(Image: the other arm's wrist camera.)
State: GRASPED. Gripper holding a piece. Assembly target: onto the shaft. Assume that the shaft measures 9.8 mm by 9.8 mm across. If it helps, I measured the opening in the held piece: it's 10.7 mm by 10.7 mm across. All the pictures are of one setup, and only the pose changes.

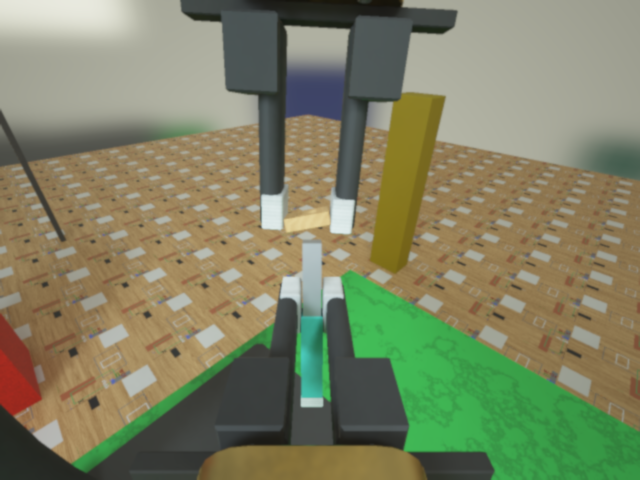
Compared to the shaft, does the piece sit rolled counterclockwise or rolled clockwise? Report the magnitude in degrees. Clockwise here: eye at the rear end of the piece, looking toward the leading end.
0°
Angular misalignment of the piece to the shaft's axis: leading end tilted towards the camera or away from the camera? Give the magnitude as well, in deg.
0°
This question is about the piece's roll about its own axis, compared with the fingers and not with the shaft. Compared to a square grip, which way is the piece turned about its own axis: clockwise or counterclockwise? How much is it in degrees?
Counterclockwise, 1°
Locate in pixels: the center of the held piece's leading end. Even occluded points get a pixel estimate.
(309,224)

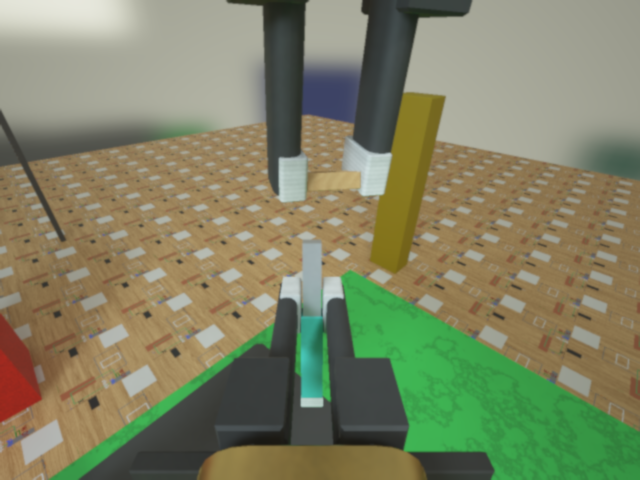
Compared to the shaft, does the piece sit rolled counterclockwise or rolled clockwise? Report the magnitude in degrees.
Counterclockwise, 16°
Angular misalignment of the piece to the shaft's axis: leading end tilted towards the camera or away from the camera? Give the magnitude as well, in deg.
Away, 2°
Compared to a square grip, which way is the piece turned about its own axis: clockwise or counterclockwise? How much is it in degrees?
0°
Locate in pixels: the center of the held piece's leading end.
(325,187)

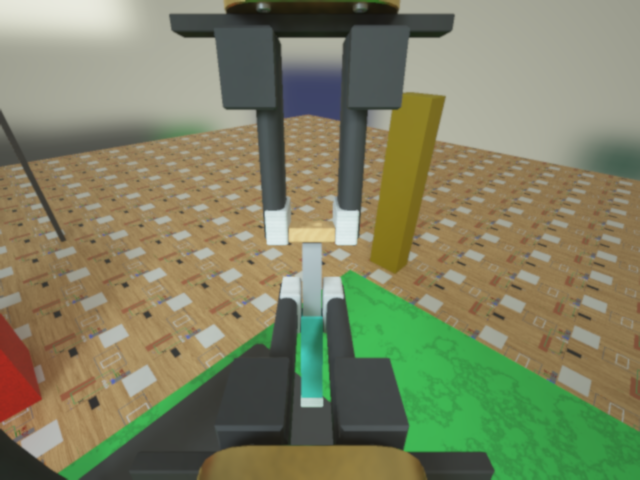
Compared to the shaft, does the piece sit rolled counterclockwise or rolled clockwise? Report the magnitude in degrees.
0°
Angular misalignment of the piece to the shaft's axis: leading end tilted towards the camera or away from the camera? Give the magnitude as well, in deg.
0°
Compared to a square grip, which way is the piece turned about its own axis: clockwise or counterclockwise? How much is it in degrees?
0°
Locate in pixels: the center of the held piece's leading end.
(311,237)

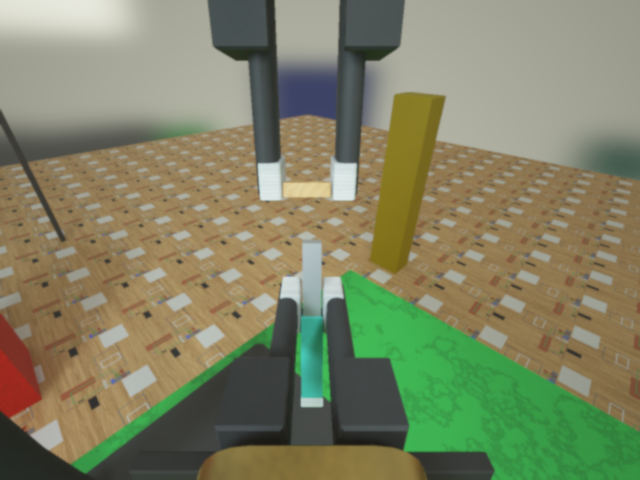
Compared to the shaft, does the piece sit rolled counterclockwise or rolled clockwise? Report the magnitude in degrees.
Clockwise, 3°
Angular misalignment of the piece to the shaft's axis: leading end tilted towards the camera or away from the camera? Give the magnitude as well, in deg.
0°
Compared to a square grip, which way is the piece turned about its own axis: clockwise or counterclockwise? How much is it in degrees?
Clockwise, 3°
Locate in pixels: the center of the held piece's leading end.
(308,195)

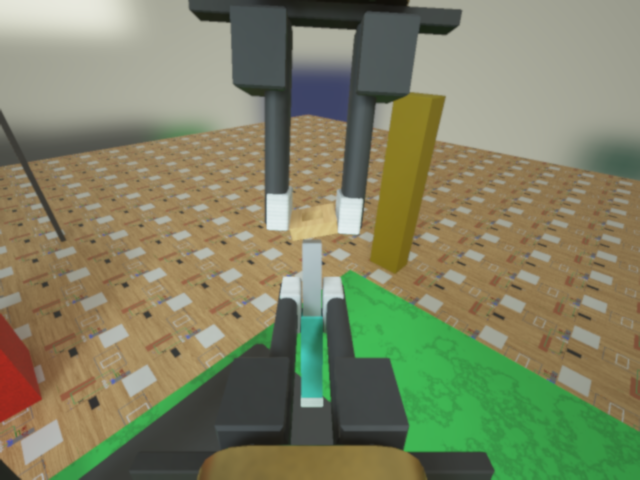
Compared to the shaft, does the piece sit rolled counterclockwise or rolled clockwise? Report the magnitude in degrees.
0°
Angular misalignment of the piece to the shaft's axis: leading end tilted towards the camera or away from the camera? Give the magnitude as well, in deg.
Away, 16°
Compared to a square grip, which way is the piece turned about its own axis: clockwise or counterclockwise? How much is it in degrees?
Counterclockwise, 2°
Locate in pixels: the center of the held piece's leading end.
(314,227)

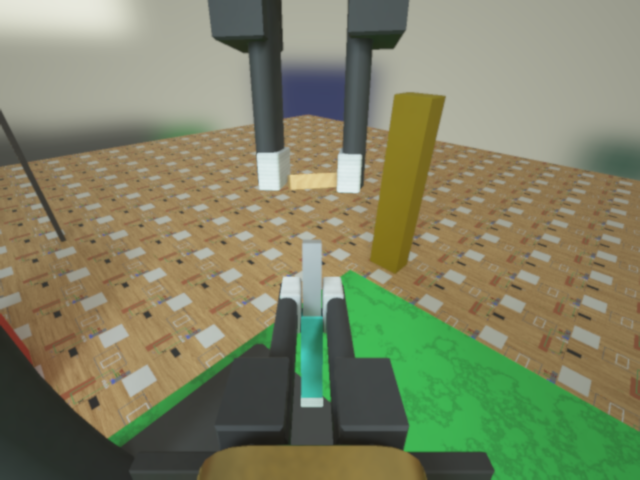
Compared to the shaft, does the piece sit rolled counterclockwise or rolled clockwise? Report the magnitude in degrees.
Counterclockwise, 8°
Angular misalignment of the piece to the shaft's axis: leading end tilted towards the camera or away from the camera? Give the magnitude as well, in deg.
0°
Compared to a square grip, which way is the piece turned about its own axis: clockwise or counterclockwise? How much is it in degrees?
Counterclockwise, 16°
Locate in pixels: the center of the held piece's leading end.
(312,187)

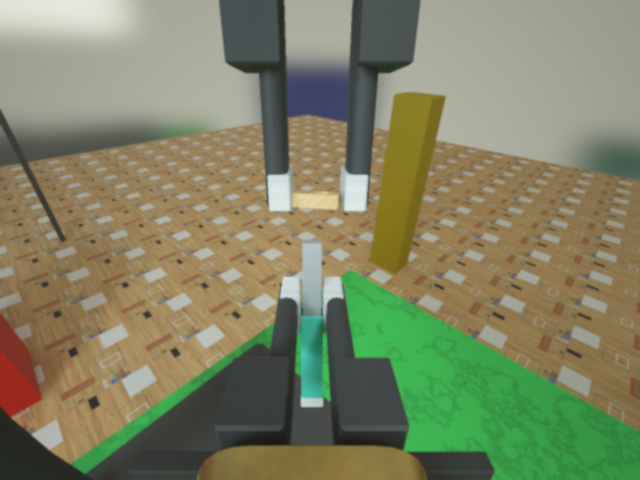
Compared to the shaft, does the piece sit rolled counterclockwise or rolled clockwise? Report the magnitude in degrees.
Clockwise, 8°
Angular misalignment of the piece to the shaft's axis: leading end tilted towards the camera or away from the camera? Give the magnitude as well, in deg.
Away, 1°
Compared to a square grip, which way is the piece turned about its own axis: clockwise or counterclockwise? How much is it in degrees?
Clockwise, 8°
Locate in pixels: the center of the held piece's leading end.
(317,205)
